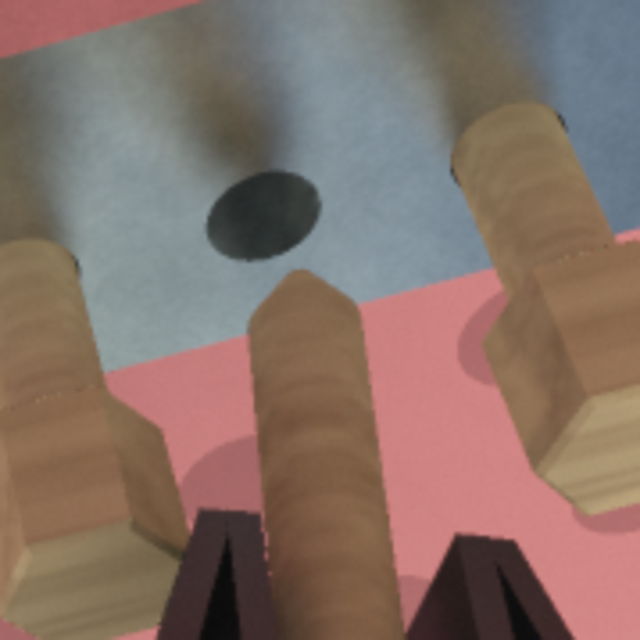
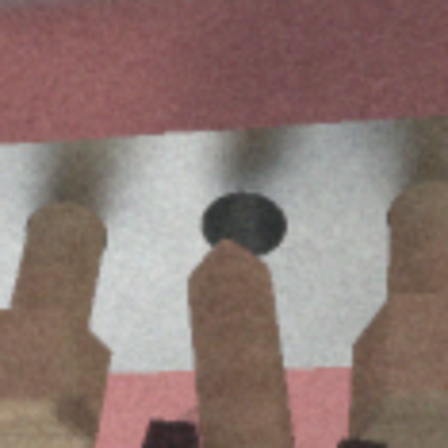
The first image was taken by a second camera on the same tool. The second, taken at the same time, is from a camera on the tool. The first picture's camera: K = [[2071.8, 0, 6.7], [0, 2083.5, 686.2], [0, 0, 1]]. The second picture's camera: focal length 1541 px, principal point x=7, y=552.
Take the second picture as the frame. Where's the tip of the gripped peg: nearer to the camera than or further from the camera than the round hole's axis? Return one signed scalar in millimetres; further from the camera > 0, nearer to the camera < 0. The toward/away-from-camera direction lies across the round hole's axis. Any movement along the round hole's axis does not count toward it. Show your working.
The second picture: leading end at x=225, y=247, round hole at x=243, y=226
The first picture: leading end at x=299, y=279, round hole at x=263, y=217
Let g be the gap along the axis, d the offset away from the second picture's camera, and s the offset to the right in the second picture
s ≈ -1.5 mm
In the second picture it looks 2.1 mm out along the axis: 0.66 g + 0.75 d + 0.01 s = 2.1
In the first picture it looks 4.9 mm out along the axis: 0.71 g - 0.67 d - 0.22 s = 4.9
Solving: g = 5.0 mm, d = -1.6 mm
Answer: -1.6
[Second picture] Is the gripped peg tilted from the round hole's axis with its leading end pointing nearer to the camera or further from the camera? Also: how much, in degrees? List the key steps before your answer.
If it were straight, the gripped peg would be seen about 42° from end-on
It's seen about 44° from end-on
Its rear end leans 44 - 42 = 2° further from the camera, so its leading end points nearer to the camera
Answer: 2° nearer
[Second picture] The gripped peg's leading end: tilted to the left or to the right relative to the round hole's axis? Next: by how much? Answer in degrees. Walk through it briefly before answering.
Leading end at x=225, y=247
20 mm back along its center line: x=243, y=410
If it were straight, that would be at x=206, y=406
The difference has a component of 37.9 px to the right
At about 11.68 px/mm, that's 37.9 / 11.68 = 3.2 mm
Its rear end leans asin(3.2 / 20) = 9° that way, so its leading end points to the left
Answer: 9° left
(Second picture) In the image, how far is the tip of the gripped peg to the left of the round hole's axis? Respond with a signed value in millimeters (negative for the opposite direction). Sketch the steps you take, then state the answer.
Leading end at x=225, y=247, round hole at x=243, y=226
Gap along the axis ≈ 5.0 mm
Pushed straight in, it lands at x=229, y=212
Its miss has a component of 15.6 px to the left
Scale that way ≈ 10.48 px/mm
Offset = 15.6 / 10.48 = 1.5 mm
Answer: 1.5
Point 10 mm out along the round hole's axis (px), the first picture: x=297, y=318
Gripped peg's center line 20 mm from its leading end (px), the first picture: x=323, y=498
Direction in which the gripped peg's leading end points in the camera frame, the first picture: [0.00, -0.81, 0.58]
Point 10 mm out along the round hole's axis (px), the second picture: x=235, y=299
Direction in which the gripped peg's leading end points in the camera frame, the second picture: [0.00, -0.81, 0.58]
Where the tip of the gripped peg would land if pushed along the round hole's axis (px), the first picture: x=282, y=230
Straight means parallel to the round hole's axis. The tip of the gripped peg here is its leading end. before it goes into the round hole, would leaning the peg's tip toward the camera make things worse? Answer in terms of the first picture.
no
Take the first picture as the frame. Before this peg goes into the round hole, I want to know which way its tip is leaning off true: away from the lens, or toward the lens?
Away from the lens
